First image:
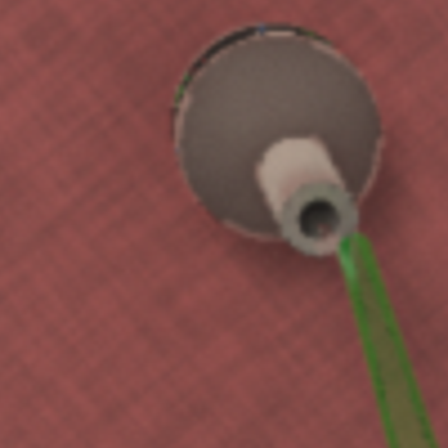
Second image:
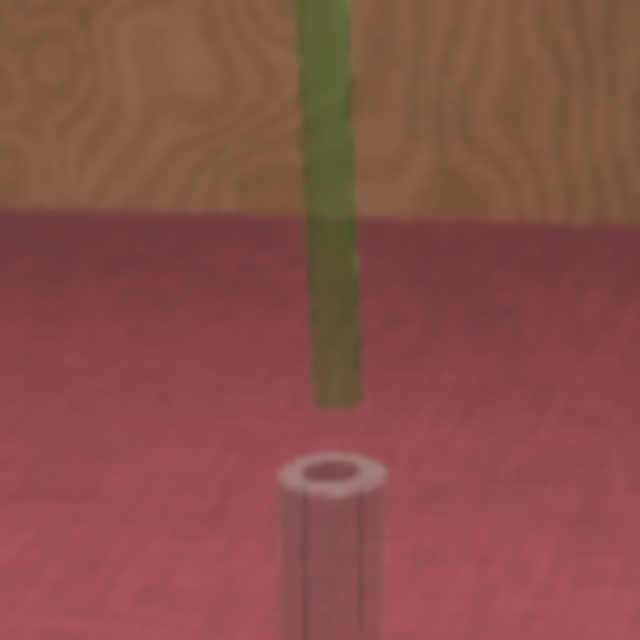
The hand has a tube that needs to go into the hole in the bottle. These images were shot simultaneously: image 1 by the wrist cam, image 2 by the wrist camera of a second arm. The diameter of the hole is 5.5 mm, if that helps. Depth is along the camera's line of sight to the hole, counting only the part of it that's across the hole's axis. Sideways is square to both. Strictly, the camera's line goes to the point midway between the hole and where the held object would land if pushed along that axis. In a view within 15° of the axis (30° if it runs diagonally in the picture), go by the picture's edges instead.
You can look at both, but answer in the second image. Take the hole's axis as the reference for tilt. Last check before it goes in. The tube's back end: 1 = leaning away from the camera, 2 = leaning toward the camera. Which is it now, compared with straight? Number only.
1

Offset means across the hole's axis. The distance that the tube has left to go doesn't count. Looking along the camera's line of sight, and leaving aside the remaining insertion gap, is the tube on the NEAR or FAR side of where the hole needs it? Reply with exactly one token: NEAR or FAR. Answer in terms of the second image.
NEAR

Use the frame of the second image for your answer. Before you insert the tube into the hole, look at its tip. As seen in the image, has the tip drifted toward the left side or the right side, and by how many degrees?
The right side, 2 degrees
